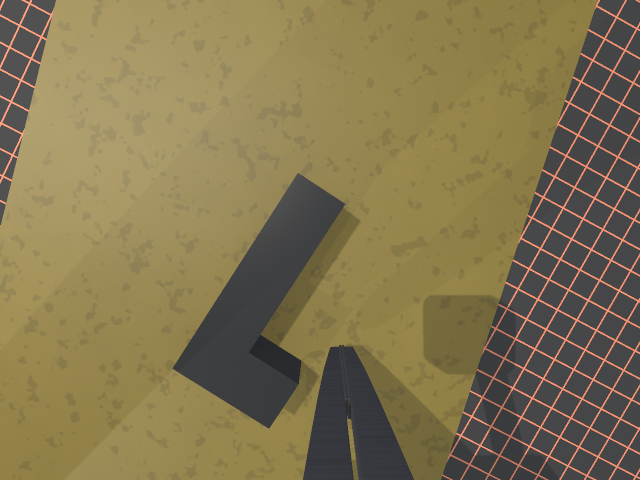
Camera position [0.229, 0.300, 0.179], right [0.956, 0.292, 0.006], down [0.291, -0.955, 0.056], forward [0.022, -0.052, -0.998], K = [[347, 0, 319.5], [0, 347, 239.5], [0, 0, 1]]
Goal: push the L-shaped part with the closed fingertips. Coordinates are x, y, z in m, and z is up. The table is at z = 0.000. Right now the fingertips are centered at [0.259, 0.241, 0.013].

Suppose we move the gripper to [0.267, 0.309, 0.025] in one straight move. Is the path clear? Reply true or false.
true

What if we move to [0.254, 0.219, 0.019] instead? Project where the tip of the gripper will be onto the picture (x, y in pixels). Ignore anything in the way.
[317, 398]

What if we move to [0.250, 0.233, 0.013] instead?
[319, 362]
